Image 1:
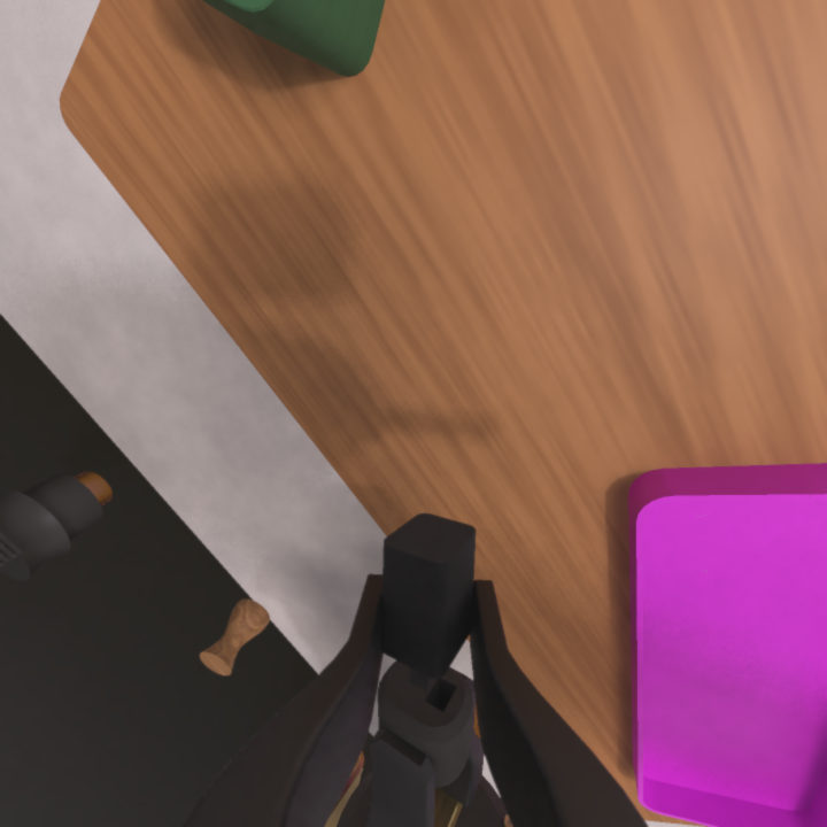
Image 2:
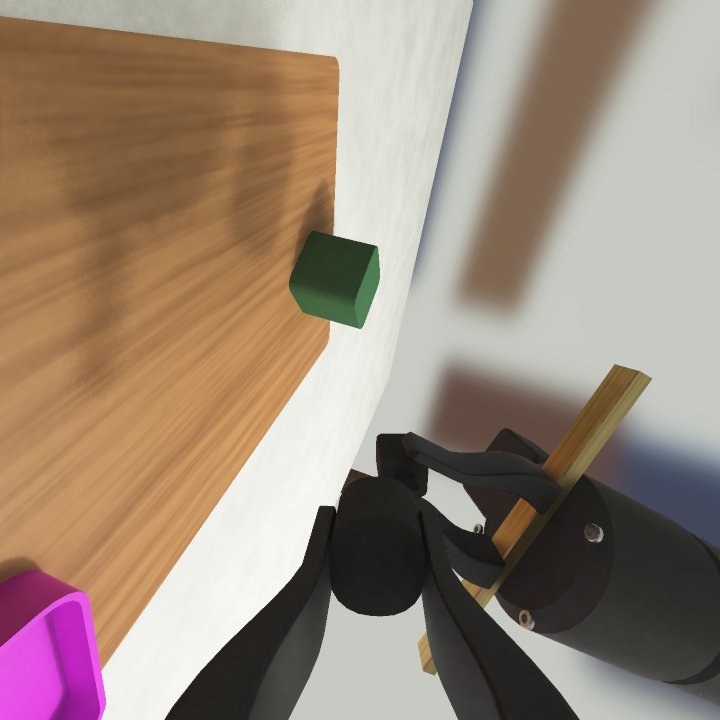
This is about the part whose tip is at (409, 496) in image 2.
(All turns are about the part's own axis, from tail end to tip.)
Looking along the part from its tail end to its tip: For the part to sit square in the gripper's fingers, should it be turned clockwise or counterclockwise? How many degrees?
Counterclockwise, 28°
